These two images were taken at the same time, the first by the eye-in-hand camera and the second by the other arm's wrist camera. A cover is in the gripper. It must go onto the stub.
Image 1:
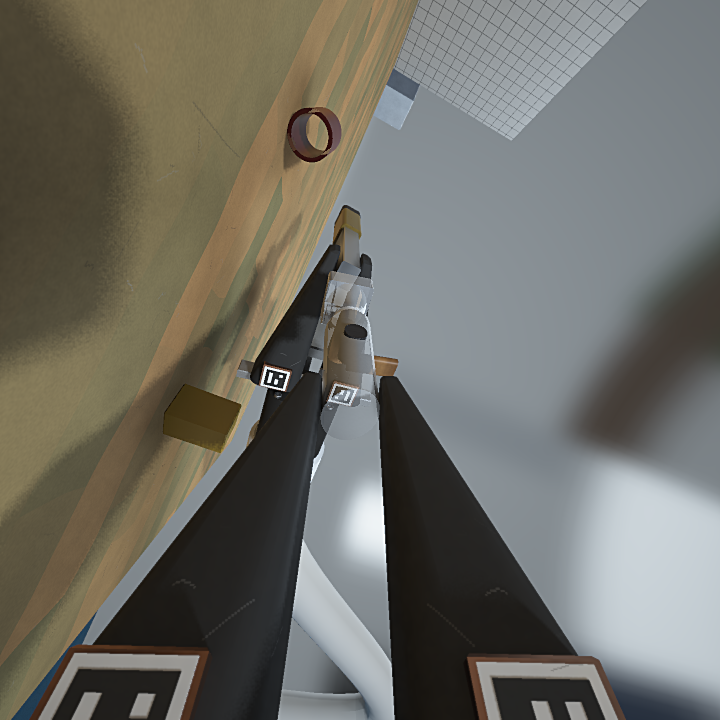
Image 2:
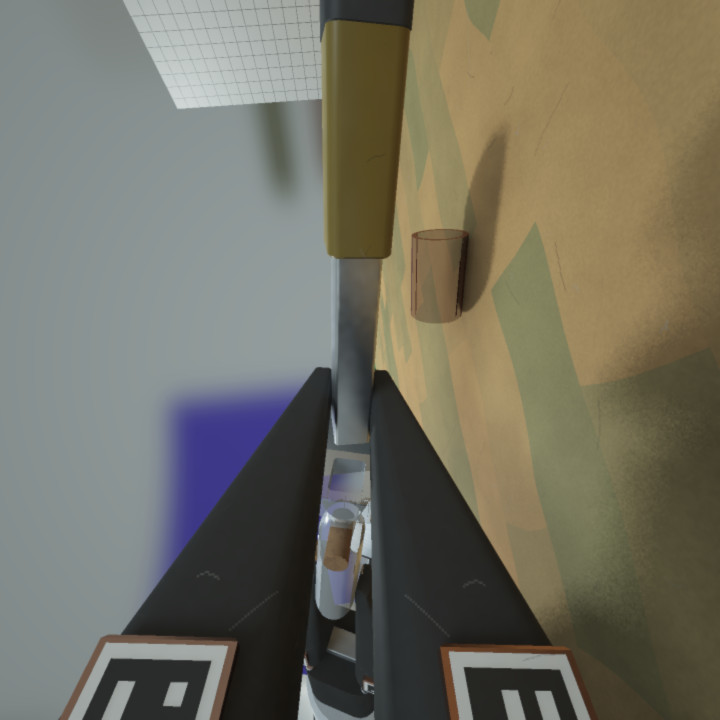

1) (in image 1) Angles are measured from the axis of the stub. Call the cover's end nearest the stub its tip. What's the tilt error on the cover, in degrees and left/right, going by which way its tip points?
2° left

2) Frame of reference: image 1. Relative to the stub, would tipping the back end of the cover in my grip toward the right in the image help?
No

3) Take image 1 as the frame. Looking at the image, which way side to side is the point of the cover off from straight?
Left

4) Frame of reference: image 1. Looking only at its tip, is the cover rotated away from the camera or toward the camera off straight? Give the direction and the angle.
Toward the camera, 4°

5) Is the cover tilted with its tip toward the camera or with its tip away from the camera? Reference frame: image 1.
It's tilted 4° with its tip toward the camera.

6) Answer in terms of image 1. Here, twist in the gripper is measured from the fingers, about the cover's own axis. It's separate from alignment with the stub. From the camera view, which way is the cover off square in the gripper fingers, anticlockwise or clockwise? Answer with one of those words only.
clockwise

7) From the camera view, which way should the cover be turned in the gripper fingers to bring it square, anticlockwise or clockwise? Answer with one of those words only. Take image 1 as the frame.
anticlockwise

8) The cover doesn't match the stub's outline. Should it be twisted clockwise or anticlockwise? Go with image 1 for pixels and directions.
clockwise

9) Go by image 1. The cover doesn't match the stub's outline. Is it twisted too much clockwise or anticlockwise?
anticlockwise
